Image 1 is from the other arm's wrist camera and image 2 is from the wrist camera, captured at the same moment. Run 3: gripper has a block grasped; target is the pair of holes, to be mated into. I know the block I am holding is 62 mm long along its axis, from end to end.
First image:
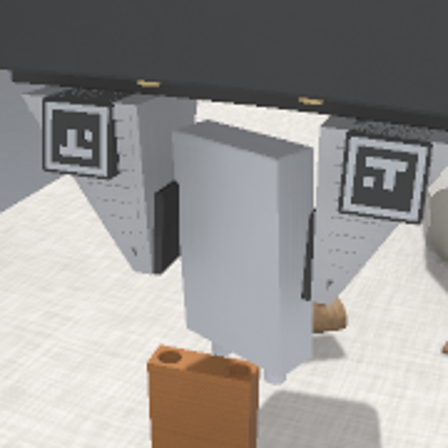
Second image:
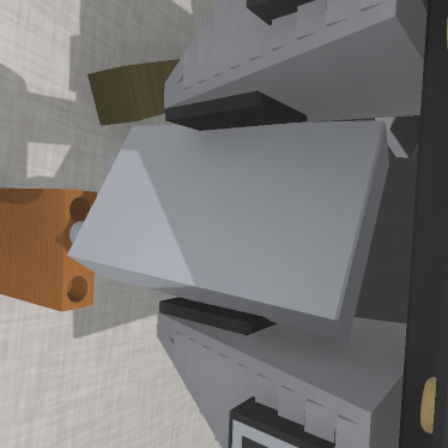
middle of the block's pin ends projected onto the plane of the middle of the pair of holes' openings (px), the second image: (87, 197)
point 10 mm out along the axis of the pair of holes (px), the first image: (203, 331)
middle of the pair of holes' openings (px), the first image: (203, 363)
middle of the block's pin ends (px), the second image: (95, 197)

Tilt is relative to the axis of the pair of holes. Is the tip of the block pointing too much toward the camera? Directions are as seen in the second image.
Yes

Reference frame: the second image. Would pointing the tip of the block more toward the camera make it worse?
Yes
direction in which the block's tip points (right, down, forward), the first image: [0.02, 0.90, 0.44]
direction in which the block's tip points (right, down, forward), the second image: [-0.83, -0.13, 0.54]
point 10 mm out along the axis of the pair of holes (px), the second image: (108, 254)

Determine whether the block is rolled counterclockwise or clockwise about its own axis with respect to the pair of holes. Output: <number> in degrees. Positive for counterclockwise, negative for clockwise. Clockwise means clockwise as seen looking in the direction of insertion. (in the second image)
-29

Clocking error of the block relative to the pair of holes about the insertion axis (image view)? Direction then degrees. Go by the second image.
CW 29 deg

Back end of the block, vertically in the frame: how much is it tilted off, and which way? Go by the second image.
3°, down

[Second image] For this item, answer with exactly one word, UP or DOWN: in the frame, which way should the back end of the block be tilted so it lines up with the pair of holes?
UP

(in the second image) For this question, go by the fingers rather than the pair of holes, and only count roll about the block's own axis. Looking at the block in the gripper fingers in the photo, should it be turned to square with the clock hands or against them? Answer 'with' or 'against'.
against

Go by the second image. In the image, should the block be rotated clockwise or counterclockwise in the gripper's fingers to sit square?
counterclockwise
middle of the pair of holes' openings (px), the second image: (80, 249)
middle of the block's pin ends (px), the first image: (248, 365)

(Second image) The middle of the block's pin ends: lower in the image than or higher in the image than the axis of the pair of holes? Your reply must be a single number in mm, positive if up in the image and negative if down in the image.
12.9

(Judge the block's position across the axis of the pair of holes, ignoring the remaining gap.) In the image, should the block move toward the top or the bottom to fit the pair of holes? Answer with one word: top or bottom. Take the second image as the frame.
bottom

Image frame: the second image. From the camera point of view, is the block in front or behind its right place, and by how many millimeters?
Behind, 0.9 mm
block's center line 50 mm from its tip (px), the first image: (241, 186)
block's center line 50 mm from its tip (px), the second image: (295, 221)
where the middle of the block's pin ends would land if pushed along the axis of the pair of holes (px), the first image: (247, 375)

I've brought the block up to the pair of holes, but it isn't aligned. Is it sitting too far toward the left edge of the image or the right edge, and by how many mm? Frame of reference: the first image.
The right edge, 11.8 mm

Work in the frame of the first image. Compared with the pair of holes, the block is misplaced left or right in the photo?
Right
